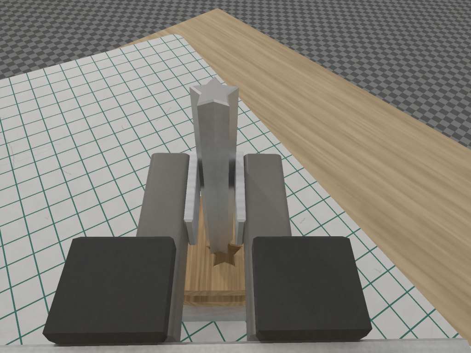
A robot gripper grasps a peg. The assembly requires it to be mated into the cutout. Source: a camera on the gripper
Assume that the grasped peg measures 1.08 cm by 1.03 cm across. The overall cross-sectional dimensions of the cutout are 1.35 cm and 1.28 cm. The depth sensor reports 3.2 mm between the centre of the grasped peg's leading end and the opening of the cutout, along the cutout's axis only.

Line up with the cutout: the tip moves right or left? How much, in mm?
Right, 2.2 mm
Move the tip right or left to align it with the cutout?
Right
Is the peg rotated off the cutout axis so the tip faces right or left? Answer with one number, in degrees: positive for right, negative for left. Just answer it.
0
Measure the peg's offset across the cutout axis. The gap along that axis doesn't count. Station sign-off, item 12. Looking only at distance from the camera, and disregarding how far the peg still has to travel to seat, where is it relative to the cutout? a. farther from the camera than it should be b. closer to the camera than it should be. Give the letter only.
a
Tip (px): (219, 243)
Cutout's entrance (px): (224, 251)
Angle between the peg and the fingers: 91°
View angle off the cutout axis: 24°
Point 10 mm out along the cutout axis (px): (224, 241)
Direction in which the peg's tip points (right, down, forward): [-0.03, 0.60, 0.80]
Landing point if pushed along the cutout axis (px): (219, 247)
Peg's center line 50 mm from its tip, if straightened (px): (217, 164)
